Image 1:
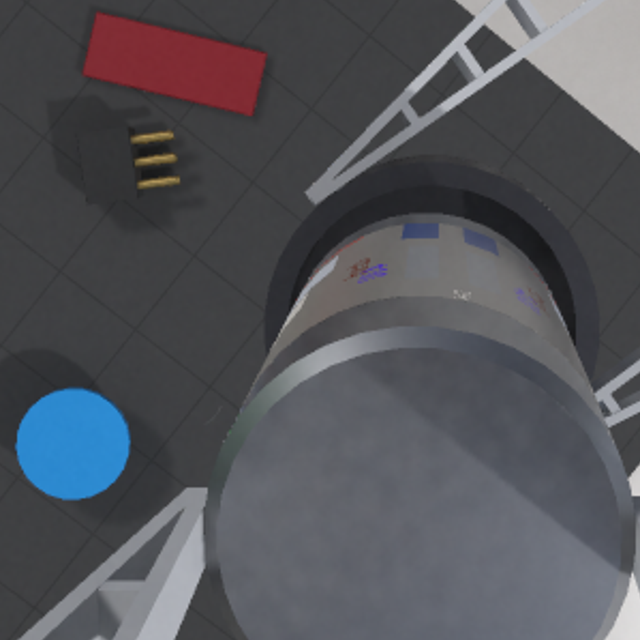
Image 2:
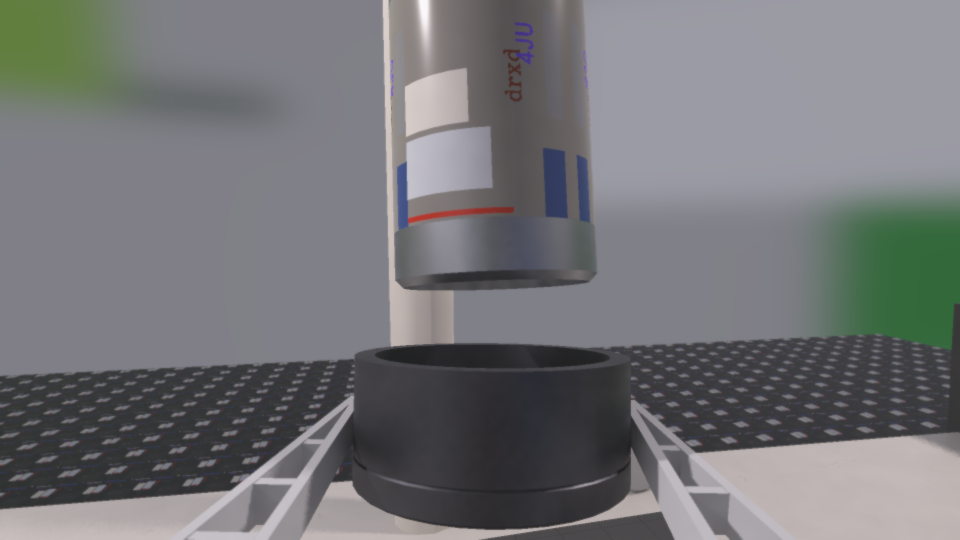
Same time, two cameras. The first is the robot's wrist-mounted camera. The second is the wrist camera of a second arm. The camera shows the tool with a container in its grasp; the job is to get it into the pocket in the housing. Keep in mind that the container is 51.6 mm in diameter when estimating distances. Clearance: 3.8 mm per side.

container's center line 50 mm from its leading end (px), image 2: (489, 97)
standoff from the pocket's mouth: 17.5 mm
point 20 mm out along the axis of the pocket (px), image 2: (492, 276)
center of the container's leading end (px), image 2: (496, 285)
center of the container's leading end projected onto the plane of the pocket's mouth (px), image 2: (495, 353)
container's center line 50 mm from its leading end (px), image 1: (422, 431)
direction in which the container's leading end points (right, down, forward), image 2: [0.03, 1.00, -0.08]
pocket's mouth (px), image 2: (492, 353)
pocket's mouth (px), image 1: (431, 330)
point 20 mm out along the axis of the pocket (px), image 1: (430, 350)
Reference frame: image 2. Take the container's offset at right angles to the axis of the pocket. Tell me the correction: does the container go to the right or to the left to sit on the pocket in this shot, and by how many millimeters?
To the left, 0.9 millimeters
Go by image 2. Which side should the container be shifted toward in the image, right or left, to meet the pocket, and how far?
Left, 0.9 mm
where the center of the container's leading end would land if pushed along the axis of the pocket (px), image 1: (427, 327)
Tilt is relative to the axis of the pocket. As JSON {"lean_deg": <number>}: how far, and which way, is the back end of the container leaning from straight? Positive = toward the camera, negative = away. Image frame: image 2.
{"lean_deg": -1.7}
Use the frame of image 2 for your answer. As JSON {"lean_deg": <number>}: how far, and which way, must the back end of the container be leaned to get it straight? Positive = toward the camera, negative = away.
{"lean_deg": 1.7}
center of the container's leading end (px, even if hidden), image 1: (426, 345)
